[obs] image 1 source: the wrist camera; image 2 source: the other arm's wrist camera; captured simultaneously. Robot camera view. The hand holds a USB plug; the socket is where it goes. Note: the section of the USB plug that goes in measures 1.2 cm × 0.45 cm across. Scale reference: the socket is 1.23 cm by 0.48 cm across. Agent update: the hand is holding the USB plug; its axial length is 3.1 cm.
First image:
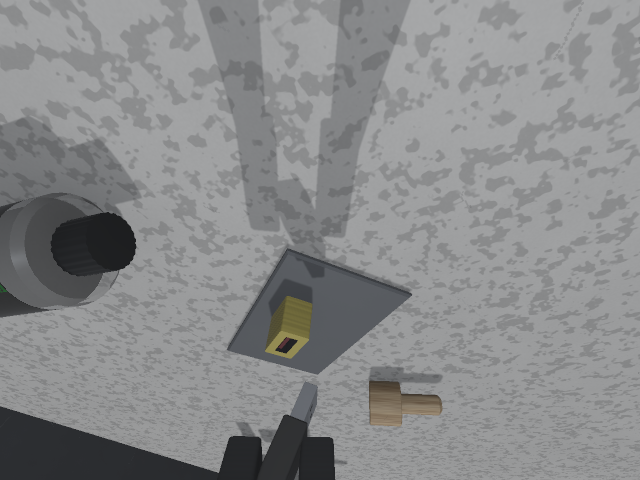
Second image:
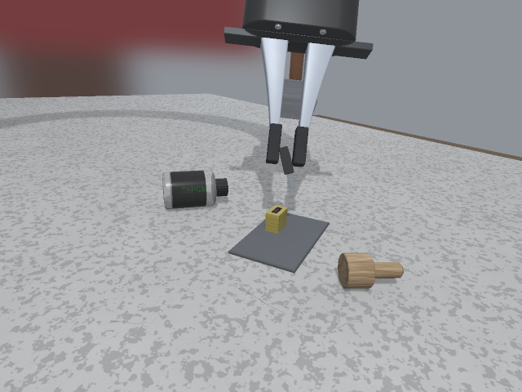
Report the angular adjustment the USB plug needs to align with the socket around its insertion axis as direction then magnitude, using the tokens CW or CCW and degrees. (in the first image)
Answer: CW 25
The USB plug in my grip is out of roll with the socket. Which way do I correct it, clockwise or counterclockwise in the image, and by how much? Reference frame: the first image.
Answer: Clockwise, by 25°.
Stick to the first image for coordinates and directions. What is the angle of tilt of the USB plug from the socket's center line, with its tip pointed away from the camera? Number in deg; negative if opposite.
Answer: 7
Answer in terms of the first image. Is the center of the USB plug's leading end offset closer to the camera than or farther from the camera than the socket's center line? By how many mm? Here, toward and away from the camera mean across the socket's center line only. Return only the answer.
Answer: 5.5 mm closer
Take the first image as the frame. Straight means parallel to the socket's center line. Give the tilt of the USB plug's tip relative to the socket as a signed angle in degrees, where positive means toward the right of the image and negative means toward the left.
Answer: +17°
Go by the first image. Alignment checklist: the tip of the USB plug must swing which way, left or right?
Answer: left
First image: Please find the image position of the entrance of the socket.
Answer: [286, 345]
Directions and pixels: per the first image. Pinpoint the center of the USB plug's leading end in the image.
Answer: [311, 393]
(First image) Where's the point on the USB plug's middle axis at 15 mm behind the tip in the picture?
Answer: [292, 438]
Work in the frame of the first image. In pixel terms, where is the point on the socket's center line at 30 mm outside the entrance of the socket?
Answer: [272, 434]
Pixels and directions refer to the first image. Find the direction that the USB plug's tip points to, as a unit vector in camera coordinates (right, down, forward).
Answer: [0.35, -0.56, 0.75]
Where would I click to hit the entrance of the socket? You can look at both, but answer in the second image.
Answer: [276, 210]
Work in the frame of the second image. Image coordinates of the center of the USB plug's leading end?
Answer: [292, 187]
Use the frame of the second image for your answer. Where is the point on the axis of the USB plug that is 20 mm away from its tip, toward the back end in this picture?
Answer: [286, 162]
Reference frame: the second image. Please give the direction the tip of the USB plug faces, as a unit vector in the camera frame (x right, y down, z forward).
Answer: [0.24, 0.95, 0.20]
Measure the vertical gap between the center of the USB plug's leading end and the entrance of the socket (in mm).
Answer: 18.3
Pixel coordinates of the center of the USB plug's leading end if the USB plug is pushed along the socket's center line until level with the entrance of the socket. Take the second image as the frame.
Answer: [290, 208]
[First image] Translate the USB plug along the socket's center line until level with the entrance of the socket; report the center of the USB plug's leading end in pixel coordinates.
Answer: [315, 341]
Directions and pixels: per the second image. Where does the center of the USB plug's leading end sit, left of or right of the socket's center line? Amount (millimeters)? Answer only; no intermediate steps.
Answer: 10.7 mm right
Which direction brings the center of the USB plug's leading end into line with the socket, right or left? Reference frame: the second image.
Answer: Left
